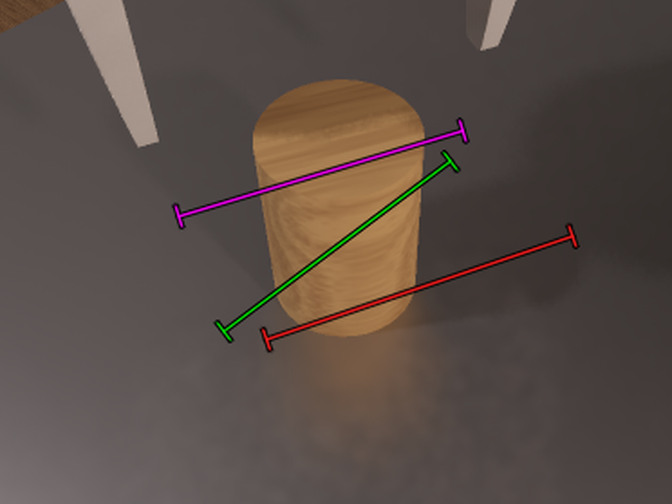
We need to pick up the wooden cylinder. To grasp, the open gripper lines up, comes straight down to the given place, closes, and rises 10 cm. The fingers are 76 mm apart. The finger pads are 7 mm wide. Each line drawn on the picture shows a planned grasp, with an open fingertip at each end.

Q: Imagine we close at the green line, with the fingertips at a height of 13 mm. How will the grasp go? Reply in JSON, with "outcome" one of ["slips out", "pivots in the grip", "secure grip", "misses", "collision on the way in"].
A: {"outcome": "secure grip"}
